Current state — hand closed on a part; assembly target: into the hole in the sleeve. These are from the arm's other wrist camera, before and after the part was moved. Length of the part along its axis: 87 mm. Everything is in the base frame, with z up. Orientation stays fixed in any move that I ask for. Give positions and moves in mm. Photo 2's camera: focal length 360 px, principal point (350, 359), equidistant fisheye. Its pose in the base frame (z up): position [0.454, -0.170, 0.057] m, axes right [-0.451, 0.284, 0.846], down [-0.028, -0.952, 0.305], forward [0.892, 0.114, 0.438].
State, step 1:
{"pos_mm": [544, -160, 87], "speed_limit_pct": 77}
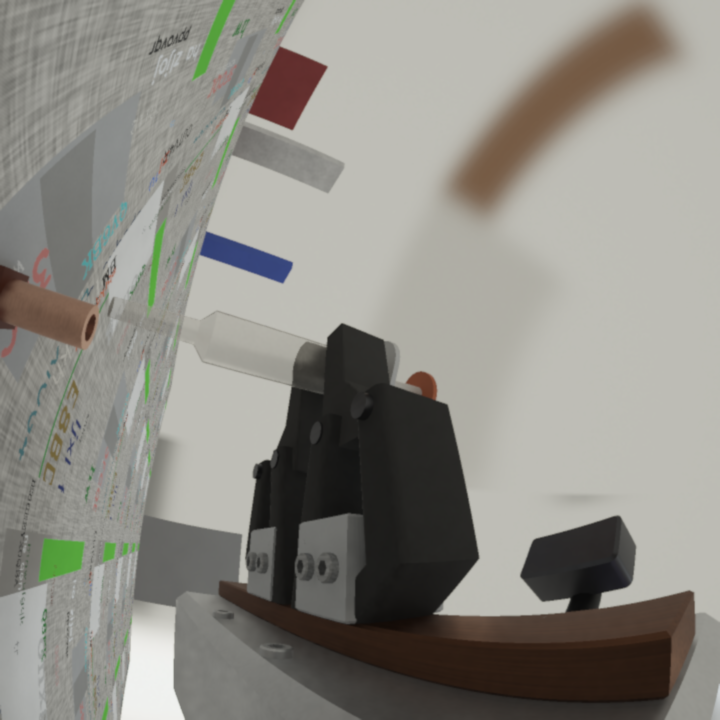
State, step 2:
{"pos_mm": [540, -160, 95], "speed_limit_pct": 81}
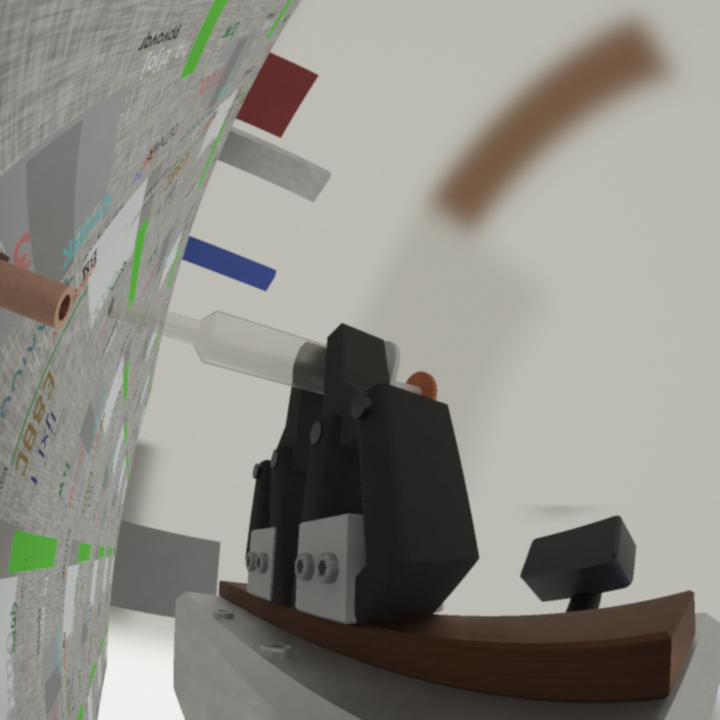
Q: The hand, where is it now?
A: [540, -160, 95]

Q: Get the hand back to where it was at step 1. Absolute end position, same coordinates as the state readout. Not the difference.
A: [544, -160, 87]
